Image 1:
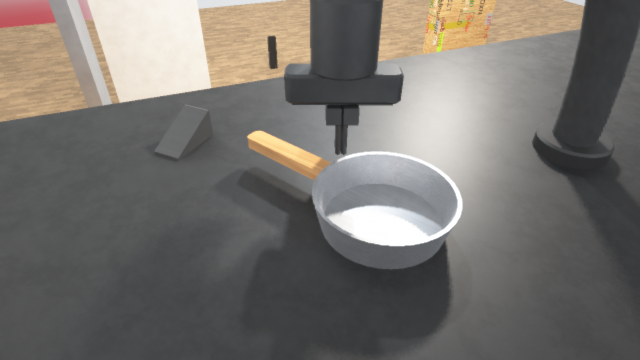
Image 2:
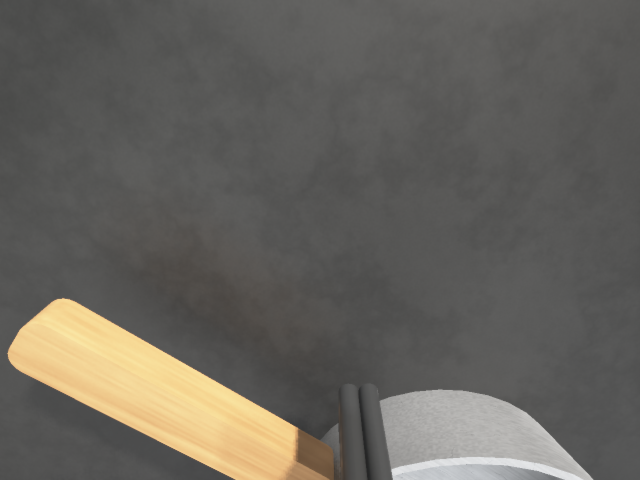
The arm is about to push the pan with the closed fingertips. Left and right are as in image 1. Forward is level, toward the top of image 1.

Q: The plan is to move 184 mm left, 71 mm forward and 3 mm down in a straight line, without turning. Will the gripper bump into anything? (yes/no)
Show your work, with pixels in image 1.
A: Path of the gripper's tip: [340, 149] to [196, 122]
Height above the table: 32 mm to 29 mm
After 63 mm, a finger hits the pan at [285, 142].
Answer: yes
